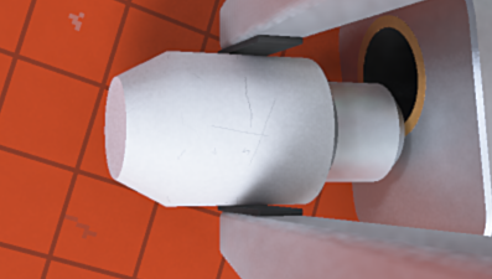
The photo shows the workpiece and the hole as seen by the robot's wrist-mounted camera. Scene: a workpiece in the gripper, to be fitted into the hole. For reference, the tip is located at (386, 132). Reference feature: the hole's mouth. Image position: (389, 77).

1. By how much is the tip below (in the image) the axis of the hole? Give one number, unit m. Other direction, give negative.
0.0081

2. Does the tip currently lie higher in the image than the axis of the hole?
no

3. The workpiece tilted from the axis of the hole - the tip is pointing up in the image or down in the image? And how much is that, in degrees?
7 degrees down

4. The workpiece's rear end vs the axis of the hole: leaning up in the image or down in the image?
up

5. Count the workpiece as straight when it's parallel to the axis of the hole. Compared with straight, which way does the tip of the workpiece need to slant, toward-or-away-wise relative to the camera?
Away from the camera

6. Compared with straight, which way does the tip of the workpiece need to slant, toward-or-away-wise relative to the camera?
Away from the camera

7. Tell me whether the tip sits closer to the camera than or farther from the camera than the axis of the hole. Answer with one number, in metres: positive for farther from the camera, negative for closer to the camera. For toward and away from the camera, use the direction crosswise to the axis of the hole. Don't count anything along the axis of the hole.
0.0010

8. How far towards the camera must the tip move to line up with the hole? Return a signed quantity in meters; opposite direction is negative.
0.0010

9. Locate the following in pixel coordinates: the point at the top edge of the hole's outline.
(384, 27)

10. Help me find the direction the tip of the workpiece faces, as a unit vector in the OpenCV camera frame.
[0.94, 0.00, 0.35]

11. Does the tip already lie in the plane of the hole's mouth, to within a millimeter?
yes

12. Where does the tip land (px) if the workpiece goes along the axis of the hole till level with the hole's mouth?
(391, 132)
